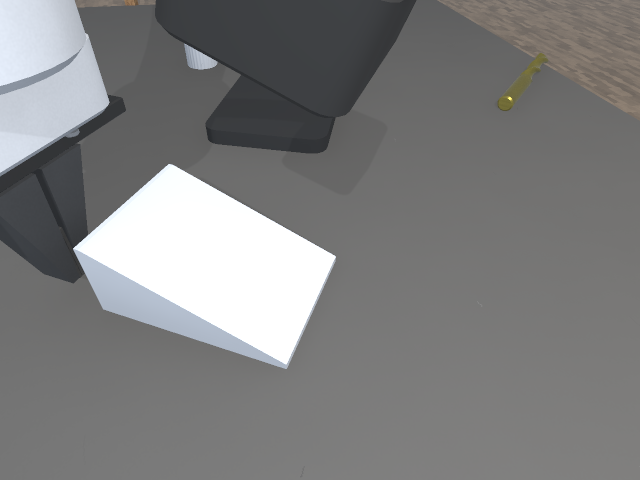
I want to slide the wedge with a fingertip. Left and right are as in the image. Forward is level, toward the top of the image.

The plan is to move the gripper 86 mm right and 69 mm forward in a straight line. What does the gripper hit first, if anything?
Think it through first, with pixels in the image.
Path of the gripper's tip: (68, 271) to (292, 178)
Height above the table: 9 mm to 9 mm
After 18 mm, a finger hits the wedge at (94, 230).
Answer: The wedge
